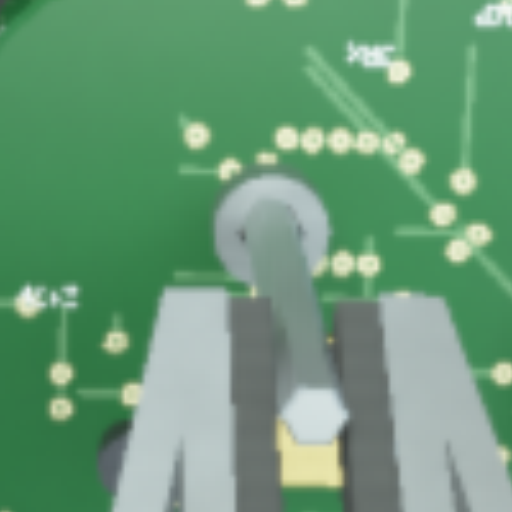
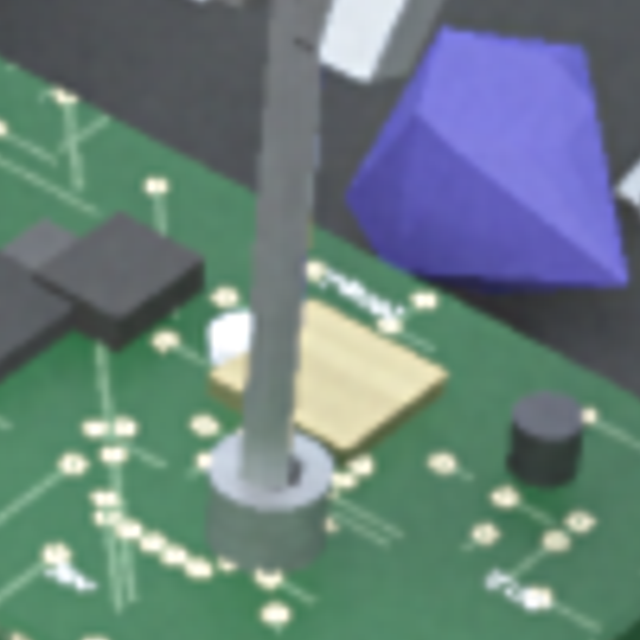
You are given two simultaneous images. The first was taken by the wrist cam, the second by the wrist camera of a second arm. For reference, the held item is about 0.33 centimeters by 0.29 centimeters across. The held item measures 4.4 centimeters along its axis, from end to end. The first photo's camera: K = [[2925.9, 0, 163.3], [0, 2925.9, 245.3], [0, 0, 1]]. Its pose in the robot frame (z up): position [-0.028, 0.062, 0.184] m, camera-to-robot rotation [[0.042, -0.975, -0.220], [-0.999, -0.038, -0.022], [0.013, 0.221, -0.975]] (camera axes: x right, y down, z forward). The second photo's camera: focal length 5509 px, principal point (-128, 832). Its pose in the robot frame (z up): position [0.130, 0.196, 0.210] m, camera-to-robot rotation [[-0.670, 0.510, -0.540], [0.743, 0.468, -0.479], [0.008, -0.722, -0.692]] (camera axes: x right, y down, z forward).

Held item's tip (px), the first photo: (269, 220)
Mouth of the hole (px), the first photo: (271, 233)
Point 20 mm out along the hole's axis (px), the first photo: (289, 311)
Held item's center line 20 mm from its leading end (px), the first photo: (287, 297)
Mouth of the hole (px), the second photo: (271, 468)
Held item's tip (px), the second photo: (264, 474)
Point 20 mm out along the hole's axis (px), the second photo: (292, 189)
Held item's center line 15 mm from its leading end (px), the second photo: (280, 267)
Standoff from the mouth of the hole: 0.1 mm
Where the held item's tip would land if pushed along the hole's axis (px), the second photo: (264, 476)
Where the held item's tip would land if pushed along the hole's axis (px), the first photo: (269, 219)
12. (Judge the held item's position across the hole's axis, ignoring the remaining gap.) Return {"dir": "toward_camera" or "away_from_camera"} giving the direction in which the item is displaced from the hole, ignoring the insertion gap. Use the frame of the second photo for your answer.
{"dir": "toward_camera"}
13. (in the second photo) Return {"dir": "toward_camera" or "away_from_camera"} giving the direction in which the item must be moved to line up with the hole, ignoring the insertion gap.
{"dir": "away_from_camera"}
